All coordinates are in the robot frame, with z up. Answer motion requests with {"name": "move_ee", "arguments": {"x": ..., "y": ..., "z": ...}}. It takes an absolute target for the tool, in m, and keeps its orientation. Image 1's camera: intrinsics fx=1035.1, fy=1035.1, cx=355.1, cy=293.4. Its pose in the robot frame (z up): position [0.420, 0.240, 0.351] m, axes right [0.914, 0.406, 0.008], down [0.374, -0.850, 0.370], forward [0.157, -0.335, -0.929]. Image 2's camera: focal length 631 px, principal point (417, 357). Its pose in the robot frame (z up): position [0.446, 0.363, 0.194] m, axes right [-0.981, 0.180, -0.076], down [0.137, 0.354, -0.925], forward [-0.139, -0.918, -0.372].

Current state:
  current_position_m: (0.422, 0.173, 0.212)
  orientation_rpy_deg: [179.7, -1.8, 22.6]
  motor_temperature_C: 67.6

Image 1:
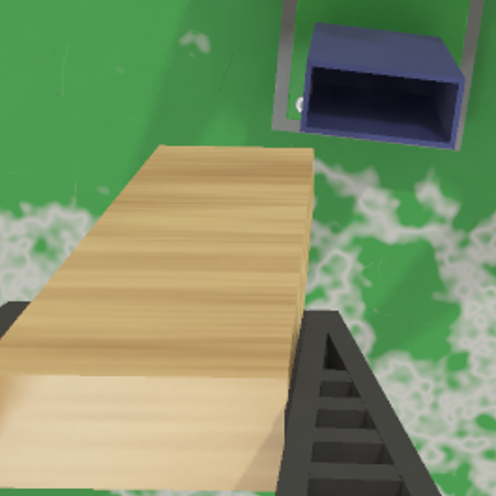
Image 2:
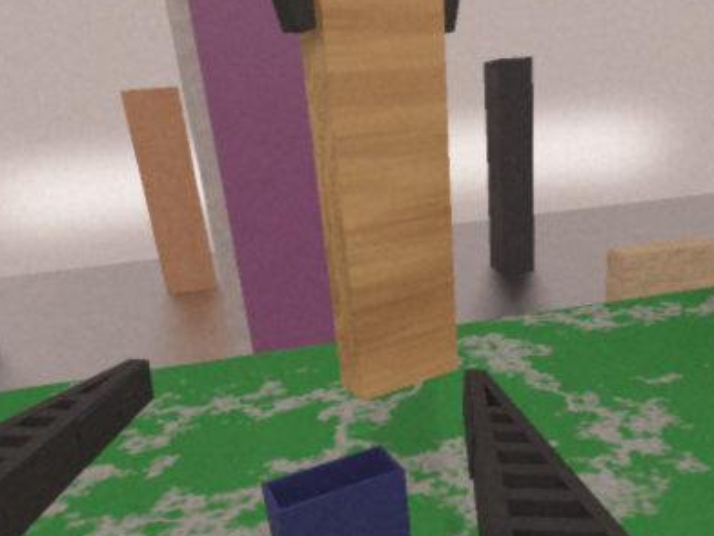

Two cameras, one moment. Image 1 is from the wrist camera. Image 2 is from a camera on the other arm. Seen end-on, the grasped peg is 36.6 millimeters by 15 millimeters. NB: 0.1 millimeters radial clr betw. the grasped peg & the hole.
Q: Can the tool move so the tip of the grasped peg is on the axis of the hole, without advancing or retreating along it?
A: {"name": "move_ee", "arguments": {"x": 0.449, "y": 0.200, "z": 0.212}}
